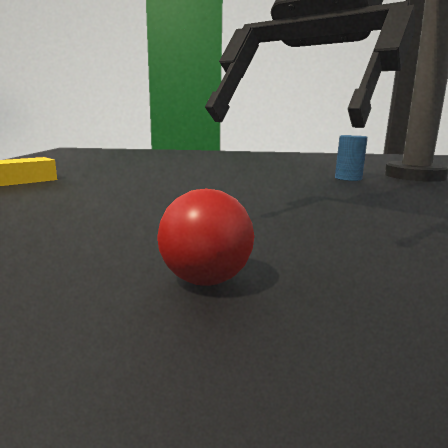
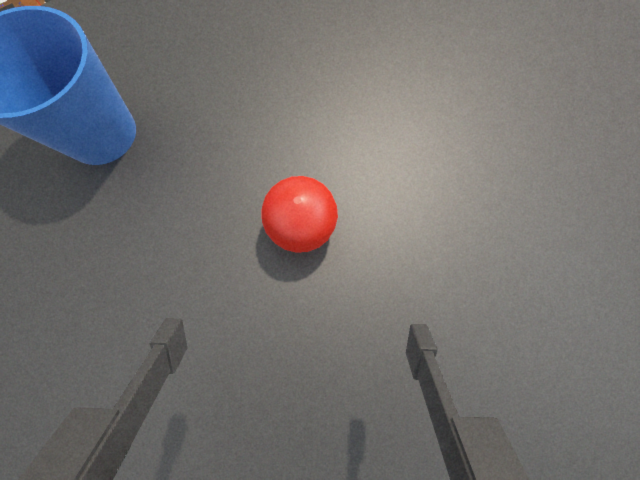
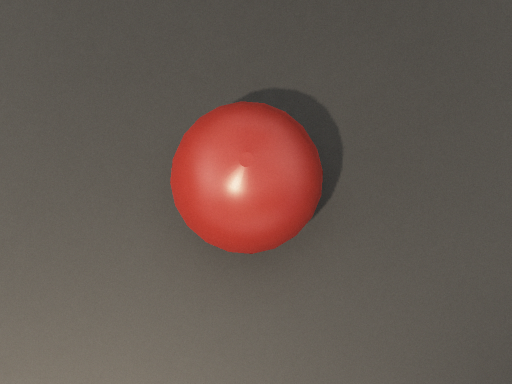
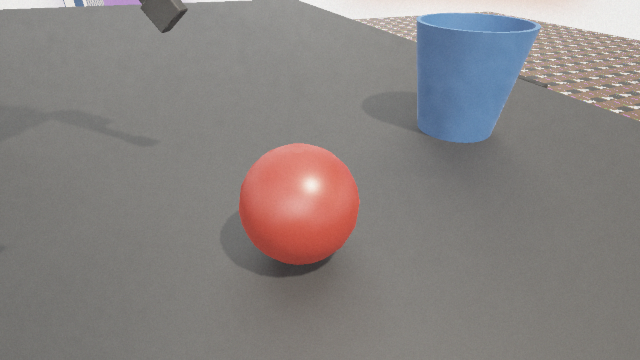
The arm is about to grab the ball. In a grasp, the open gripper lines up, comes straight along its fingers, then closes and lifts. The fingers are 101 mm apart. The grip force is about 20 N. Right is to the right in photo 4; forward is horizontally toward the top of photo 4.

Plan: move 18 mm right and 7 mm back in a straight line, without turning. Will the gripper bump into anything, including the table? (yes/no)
no
